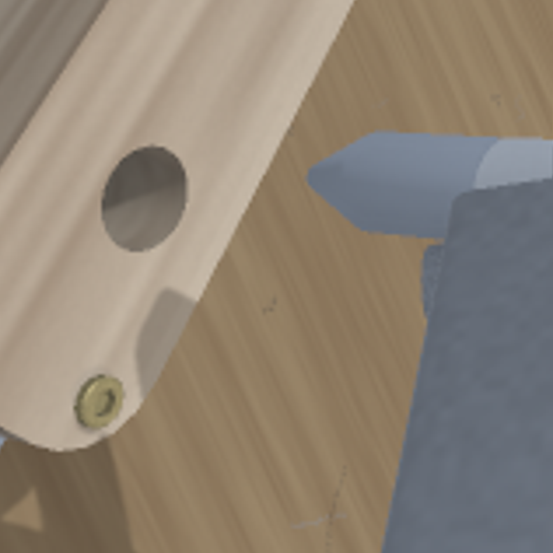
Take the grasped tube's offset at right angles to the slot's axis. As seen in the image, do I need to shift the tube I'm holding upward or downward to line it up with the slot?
downward

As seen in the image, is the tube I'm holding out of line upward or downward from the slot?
upward
